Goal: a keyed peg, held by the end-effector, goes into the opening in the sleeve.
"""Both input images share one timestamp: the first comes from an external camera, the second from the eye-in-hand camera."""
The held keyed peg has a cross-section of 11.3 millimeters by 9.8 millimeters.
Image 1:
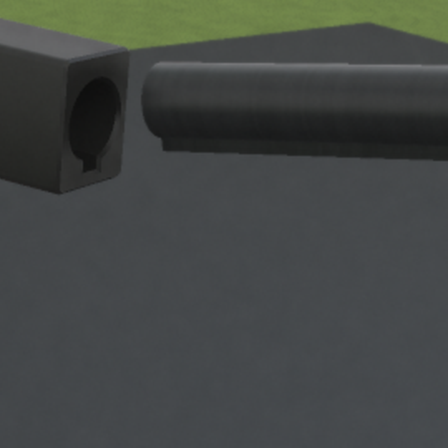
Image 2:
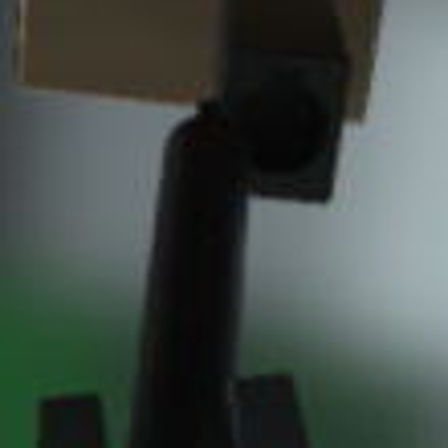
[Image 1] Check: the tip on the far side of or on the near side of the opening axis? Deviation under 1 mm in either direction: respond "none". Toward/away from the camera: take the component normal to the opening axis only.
far side
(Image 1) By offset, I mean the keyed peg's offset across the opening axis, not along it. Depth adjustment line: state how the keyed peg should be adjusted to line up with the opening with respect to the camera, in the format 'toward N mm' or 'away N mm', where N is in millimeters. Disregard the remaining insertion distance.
toward 7.0 mm
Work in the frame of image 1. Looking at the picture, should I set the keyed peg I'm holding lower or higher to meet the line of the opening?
lower
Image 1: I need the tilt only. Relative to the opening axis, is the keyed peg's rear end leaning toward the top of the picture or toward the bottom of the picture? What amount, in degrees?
10° up
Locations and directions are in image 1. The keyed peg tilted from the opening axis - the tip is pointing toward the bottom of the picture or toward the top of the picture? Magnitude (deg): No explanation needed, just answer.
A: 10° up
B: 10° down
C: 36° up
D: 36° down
B
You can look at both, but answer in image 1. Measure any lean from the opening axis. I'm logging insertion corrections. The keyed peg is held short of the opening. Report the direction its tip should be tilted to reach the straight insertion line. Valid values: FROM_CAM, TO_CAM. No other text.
TO_CAM
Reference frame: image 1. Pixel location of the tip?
[162, 100]
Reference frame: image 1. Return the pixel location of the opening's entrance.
[95, 120]
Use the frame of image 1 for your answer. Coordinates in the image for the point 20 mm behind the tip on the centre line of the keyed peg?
[298, 103]
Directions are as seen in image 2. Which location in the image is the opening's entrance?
[280, 127]
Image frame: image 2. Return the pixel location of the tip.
[207, 153]
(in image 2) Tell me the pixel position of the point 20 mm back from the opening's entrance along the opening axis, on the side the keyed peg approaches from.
[286, 183]
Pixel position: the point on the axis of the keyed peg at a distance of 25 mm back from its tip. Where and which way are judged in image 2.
[197, 272]
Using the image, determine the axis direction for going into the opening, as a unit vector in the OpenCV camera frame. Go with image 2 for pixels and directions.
[0.05, -0.46, 0.88]
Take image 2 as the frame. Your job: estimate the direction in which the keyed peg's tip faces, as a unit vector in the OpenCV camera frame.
[0.08, -0.62, 0.78]
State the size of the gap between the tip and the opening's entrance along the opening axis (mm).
4.6
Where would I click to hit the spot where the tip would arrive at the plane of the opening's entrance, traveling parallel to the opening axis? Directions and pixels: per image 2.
[207, 141]
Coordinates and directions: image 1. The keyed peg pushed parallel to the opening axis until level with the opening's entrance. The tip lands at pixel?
[132, 93]
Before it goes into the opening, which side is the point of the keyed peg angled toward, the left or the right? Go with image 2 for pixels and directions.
It's angled toward the right.
